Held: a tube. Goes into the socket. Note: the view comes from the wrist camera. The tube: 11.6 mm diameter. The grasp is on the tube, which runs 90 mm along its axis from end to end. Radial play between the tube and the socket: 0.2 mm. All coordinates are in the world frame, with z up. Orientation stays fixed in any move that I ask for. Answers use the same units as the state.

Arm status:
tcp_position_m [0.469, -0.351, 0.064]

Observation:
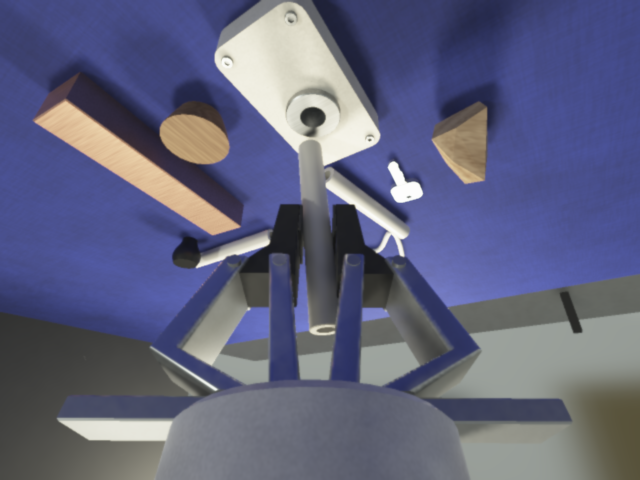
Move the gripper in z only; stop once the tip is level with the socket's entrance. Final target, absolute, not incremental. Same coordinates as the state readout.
[0.469, -0.351, 0.060]
